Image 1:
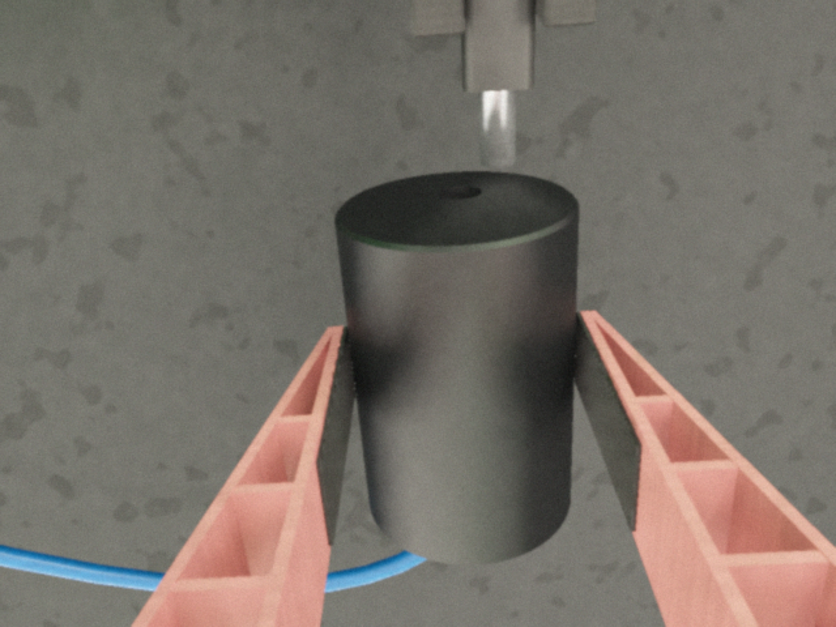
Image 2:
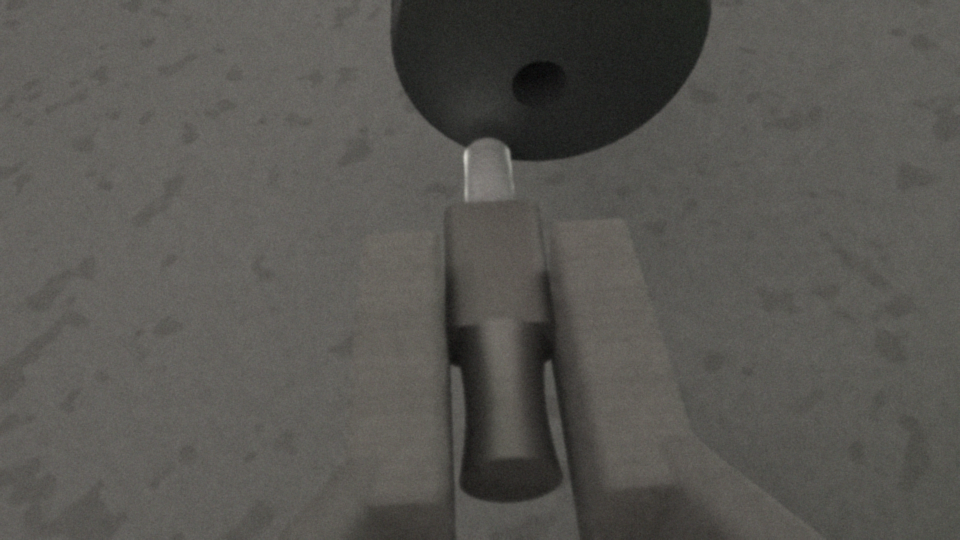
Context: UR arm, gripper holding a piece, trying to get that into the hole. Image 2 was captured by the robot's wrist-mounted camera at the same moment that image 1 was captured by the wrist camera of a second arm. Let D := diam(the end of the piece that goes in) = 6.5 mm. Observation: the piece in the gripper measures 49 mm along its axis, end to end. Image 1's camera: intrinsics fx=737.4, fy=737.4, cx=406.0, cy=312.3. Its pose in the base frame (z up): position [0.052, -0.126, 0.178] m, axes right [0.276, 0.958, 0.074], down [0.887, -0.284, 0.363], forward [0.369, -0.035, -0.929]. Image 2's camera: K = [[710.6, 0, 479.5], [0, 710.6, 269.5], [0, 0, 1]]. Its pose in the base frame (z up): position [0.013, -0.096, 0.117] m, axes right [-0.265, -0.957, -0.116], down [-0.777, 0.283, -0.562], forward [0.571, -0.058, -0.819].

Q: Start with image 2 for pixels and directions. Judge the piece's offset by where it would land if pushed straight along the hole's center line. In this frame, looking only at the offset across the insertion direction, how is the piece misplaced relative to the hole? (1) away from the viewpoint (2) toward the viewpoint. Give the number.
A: 1
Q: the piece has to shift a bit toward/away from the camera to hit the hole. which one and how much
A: toward, 9.0 mm
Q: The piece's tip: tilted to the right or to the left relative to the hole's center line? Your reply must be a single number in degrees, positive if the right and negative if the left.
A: 0.8
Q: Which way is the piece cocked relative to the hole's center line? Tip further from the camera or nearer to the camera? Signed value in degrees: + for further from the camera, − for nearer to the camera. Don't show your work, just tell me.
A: 2.2
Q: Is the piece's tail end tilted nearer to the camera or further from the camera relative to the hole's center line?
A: Nearer
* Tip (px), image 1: [497, 162]
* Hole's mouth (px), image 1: [460, 192]
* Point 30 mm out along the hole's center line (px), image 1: [452, 5]
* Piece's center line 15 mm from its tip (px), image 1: [497, 78]
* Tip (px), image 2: [487, 155]
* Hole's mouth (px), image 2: [539, 84]
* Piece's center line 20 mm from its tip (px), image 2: [494, 260]
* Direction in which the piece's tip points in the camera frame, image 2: [-0.04, -0.75, 0.66]
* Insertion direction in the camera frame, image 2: [-0.06, -0.77, 0.63]
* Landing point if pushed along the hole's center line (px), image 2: [486, 145]
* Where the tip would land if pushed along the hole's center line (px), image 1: [497, 174]
